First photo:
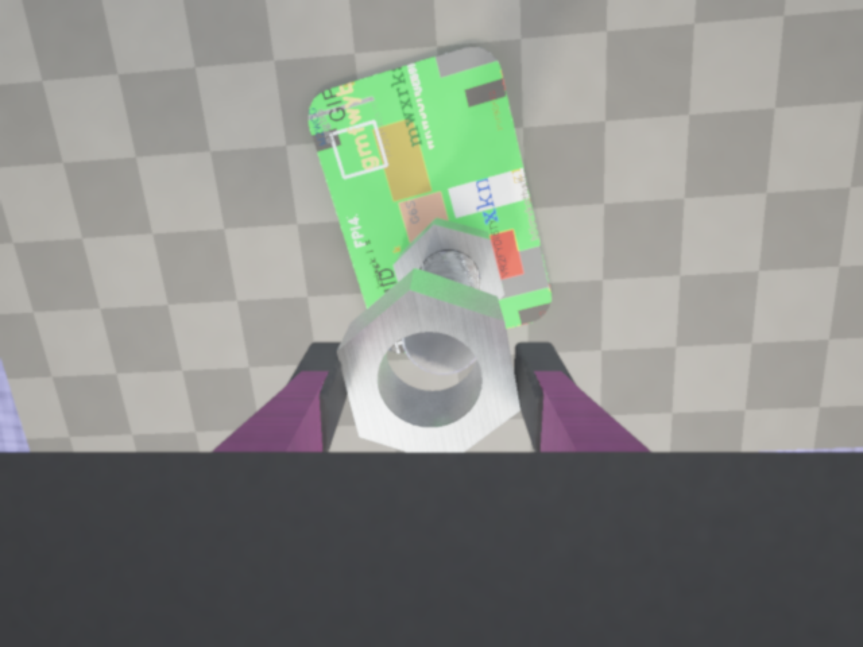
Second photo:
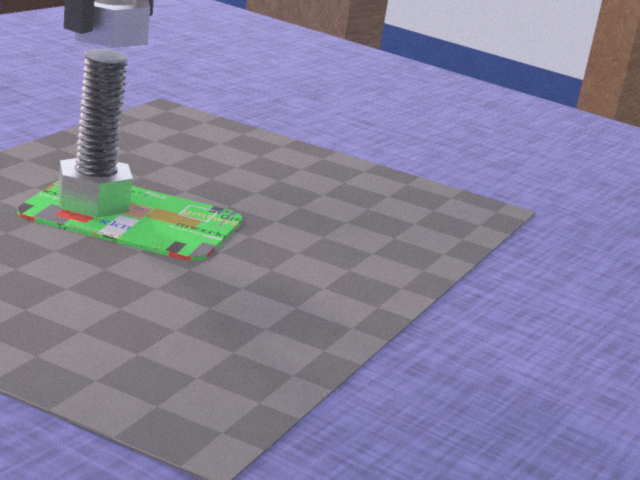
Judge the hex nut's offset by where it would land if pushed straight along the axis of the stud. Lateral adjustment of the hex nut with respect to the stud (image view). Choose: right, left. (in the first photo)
Right

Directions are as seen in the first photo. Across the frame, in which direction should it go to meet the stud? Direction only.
right

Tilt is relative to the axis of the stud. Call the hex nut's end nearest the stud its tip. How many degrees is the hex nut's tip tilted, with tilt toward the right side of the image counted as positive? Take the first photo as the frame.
-2°

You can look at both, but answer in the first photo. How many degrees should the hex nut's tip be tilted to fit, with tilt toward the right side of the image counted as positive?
2°

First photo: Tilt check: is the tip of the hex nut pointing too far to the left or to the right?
left
